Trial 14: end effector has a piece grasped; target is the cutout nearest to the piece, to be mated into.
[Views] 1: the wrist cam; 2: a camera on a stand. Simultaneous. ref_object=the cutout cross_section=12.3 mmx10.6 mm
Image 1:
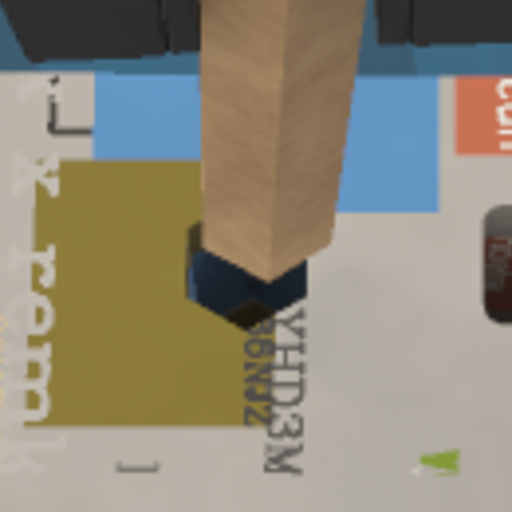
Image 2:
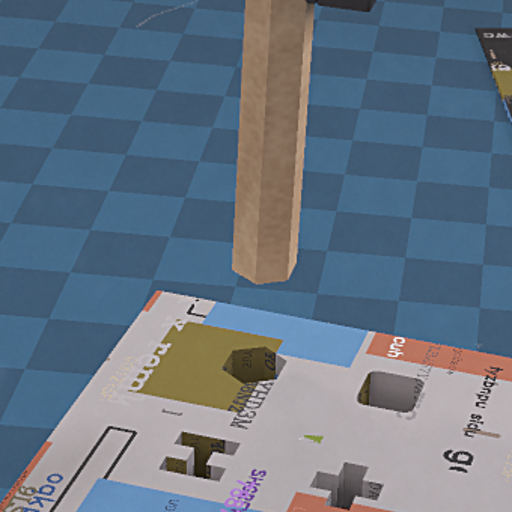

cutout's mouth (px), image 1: [246, 262]
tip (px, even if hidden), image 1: [266, 212]
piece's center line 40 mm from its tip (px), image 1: [275, 44]
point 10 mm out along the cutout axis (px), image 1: [244, 231]
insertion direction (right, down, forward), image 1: [-0.02, 0.37, 0.93]
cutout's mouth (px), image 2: [254, 364]
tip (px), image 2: [264, 269]
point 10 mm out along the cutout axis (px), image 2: [255, 320]
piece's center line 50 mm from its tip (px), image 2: [279, 16]
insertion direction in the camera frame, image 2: [-0.11, 0.89, 0.45]
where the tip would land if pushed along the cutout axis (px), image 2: [261, 373]
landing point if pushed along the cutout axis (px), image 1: [268, 285]

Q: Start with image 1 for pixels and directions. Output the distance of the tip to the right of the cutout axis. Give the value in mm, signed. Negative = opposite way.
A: 2.0

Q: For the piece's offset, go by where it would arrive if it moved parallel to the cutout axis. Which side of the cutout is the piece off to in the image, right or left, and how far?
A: Right, 2.0 mm

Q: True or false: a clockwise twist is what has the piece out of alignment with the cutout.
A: False

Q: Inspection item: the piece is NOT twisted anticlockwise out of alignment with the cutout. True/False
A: False

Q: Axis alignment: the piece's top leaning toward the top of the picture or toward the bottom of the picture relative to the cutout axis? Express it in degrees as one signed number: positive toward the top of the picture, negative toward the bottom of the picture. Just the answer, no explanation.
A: 0

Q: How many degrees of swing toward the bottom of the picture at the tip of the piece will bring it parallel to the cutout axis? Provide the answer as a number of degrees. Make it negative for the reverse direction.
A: 0

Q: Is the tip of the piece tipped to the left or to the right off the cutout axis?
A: left

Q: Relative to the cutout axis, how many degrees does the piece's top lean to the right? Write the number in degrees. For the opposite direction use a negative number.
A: 2
